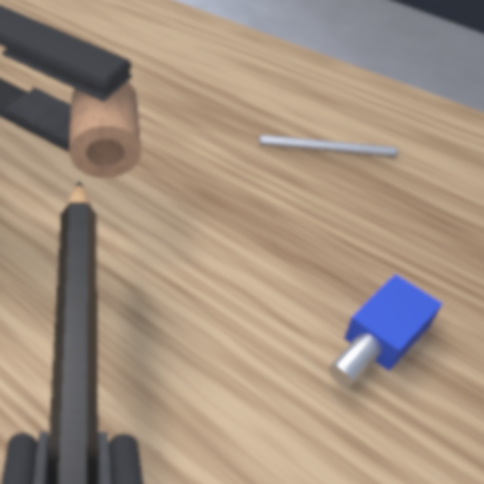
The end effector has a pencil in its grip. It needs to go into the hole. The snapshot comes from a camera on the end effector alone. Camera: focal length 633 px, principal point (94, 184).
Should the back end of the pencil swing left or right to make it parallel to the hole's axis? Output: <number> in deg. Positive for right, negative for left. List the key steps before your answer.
Leading end at (79, 182)
50 mm back along its center line: (75, 330)
If it were straight, that would be at (76, 340)
The difference has a component of 0.0 px right
At about 4.46 px/mm, that's 0.0 / 4.46 = 0.0 mm
Its back end leans asin(0.0 / 50) = 0° that way
Answer: 0
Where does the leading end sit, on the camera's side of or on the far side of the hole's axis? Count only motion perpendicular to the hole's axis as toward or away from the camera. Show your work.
Leading end at (79, 182), hole at (105, 152)
Gap along the axis ≈ 4.6 mm
Pushed straight in, it lands at (79, 171)
Its miss has a component of 18.2 px away from the camera
Scale that way ≈ 2.56 px/mm
Offset = 18.2 / 2.56 = 7.1 mm
Answer: Far side
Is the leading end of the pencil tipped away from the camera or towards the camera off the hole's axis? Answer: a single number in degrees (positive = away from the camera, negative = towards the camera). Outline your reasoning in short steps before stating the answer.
Leading end at (79, 182)
50 mm back along its center line: (75, 330)
If it were straight, that would be at (76, 340)
The difference has a component of 8.8 px towards the camera
At about 2.35 px/mm, that's 8.8 / 2.35 = 3.7 mm
Its back end leans asin(3.7 / 50) = 4° that way, so its leading end points away from the camera
Answer: 4
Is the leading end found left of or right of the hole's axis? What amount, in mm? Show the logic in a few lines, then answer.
Leading end at (79, 182), hole at (105, 152)
Gap along the axis ≈ 4.6 mm
Pushed straight in, it lands at (79, 171)
Its miss has a component of 25.7 px left
Scale that way ≈ 3.54 px/mm
Offset = 25.7 / 3.54 = 7.3 mm
Answer: 7.3 mm left
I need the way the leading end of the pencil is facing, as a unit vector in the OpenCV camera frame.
[0.00, -0.66, 0.75]
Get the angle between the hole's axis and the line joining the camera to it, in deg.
43
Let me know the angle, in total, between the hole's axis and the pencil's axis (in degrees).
4
